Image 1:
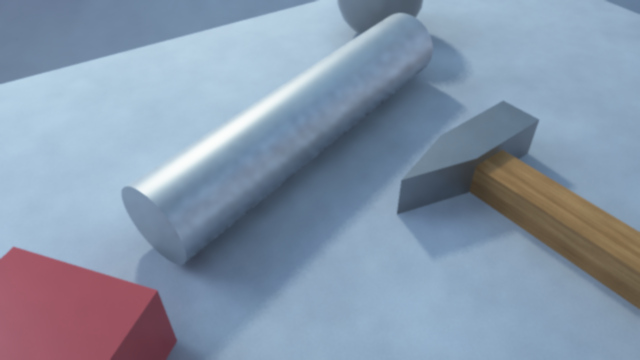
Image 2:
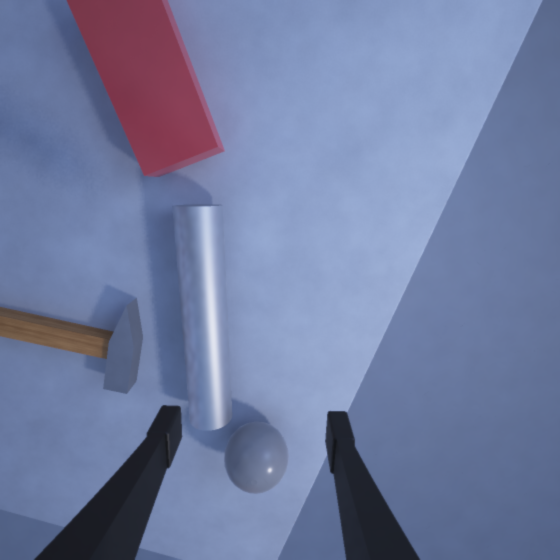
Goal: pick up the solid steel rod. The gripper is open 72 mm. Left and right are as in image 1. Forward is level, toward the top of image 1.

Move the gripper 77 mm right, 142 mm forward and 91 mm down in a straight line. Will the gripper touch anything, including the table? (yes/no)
no
